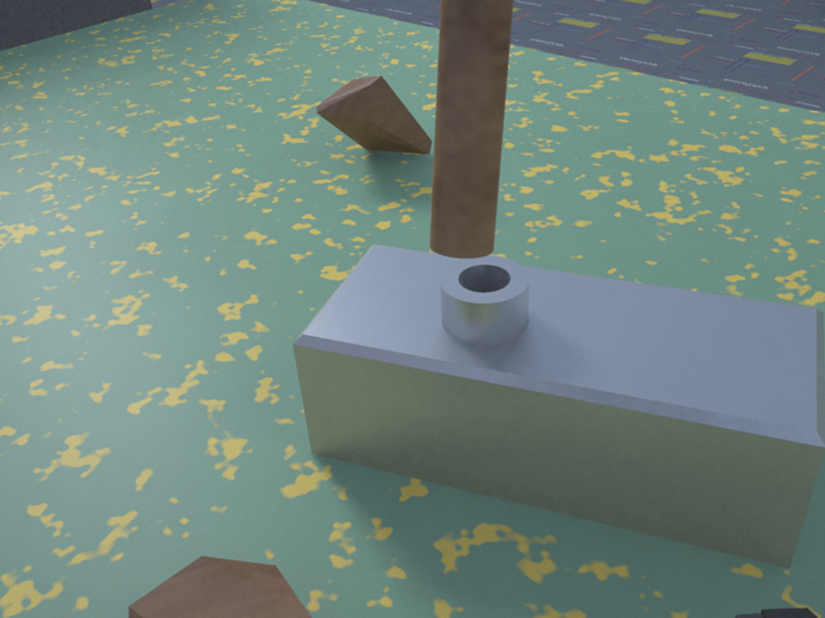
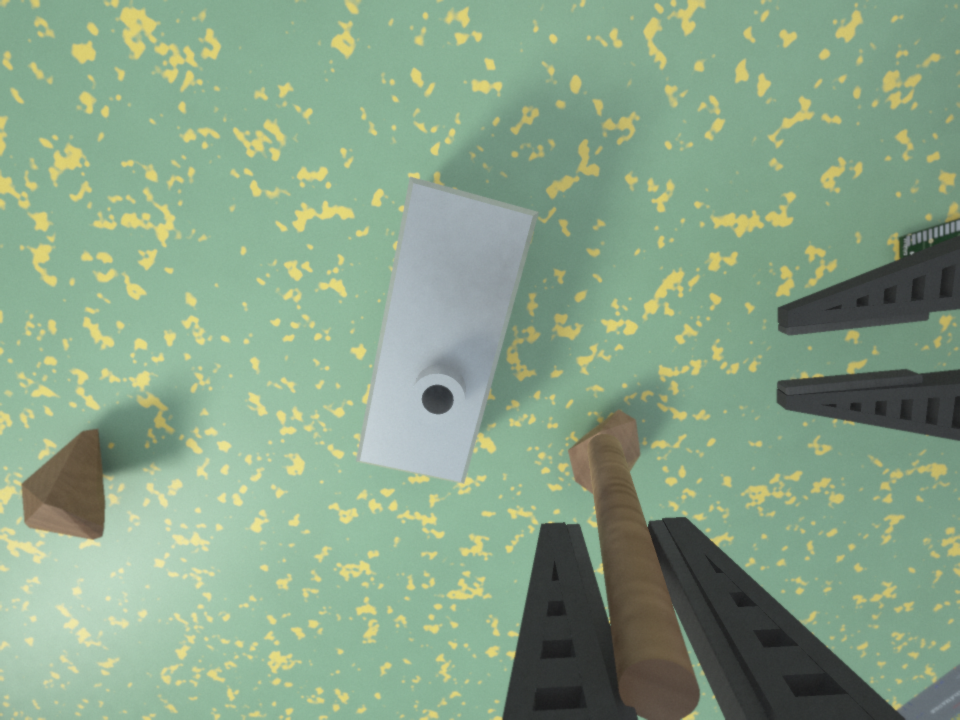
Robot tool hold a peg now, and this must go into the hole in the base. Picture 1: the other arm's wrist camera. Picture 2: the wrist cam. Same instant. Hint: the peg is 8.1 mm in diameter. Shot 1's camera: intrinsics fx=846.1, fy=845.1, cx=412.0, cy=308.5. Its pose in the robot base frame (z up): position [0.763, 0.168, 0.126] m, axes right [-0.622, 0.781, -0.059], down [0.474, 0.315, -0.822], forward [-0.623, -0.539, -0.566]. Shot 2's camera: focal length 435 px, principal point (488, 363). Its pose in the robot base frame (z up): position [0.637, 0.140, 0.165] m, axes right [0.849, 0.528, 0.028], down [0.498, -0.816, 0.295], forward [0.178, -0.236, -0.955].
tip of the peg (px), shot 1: (461, 247)
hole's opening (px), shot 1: (484, 278)
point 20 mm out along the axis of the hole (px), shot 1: (483, 181)
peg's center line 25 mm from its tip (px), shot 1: (474, 39)
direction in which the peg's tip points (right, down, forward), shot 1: [-0.04, 0.91, 0.41]
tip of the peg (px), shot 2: (604, 449)
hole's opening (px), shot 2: (437, 399)
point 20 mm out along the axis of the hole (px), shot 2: (431, 428)
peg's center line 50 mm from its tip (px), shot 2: (640, 609)
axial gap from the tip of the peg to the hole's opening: 32 mm
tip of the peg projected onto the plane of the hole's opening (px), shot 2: (575, 399)
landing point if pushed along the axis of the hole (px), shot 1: (467, 434)

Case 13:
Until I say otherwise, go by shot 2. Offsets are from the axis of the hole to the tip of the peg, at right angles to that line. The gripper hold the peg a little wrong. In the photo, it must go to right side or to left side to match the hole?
Left side

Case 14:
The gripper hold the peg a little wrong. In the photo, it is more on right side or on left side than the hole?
Right side

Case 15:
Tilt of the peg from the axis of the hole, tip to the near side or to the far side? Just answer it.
far side

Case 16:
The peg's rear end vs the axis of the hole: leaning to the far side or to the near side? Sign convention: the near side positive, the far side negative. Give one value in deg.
+6

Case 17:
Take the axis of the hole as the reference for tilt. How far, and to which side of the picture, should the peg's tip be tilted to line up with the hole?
10° to the left

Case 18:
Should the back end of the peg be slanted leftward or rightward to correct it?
It should be slanted rightward.

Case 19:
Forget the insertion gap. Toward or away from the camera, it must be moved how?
Toward the camera

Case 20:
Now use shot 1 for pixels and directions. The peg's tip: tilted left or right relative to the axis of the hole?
left

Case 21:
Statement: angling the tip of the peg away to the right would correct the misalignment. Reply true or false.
true
